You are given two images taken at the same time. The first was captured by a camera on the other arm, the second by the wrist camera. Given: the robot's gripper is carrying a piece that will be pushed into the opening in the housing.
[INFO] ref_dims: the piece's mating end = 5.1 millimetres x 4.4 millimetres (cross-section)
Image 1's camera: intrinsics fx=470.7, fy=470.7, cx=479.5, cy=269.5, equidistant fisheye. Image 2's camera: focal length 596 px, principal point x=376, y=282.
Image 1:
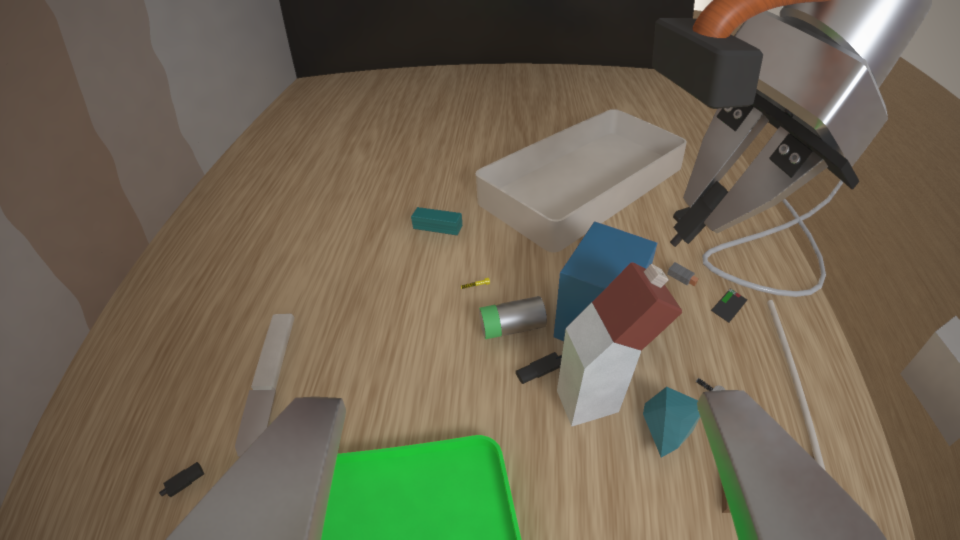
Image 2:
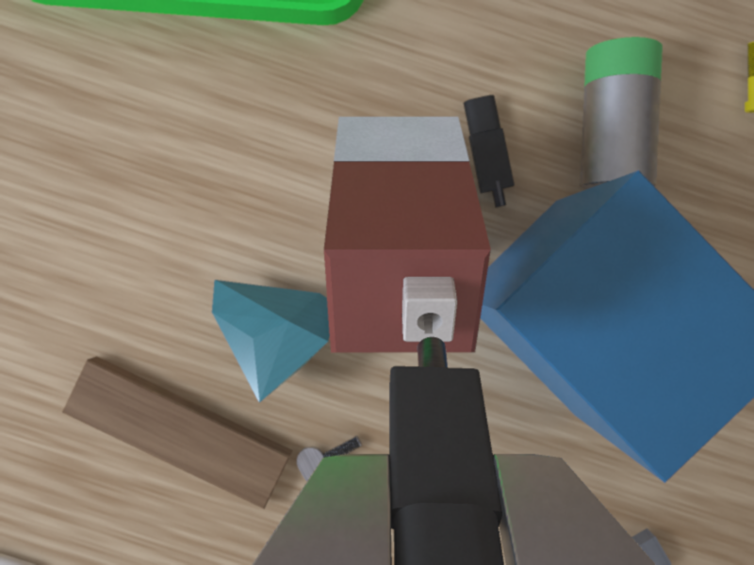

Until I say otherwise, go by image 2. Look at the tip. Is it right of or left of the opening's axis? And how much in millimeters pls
Left, 0.1 mm

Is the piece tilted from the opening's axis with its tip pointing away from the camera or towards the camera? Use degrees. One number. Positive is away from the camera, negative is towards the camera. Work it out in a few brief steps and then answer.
Tip at x=431, y=346
30 mm back along its center line: x=446, y=529
If it were straight, that would be at x=449, y=532
The difference has a component of 3.1 px towards the camera
At about 4.33 px/mm, that's 3.1 / 4.33 = 0.7 mm
Its rear end leans asin(0.7 / 30) = 1° that way, so its tip points away from the camera
=> 1

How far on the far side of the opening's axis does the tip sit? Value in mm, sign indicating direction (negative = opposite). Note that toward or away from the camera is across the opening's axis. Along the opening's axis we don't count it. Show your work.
Image 2: tip at x=431, y=346, opening at x=429, y=322
Image 1: tip at x=672, y=244, opening at x=660, y=271
Let g be the gap along the axis, d the offset away from image 2's camera, and s the offset to the right in image 2
s ≈ -0.1 mm
In image 2 it looks 3.8 mm out along the axis: 0.69 g + 0.72 d = 3.8
In image 1 it looks 15.3 mm out along the axis: 0.98 g + 0.19 d + 0.1 s = 15.3
Solving: g = 17.9 mm, d = -11.9 mm
=> -11.9
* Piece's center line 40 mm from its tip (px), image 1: x=722, y=190
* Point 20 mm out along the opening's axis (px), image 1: x=684, y=246
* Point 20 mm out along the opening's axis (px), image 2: x=437, y=405
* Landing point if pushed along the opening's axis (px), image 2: x=424, y=273
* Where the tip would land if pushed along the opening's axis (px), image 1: x=650, y=267
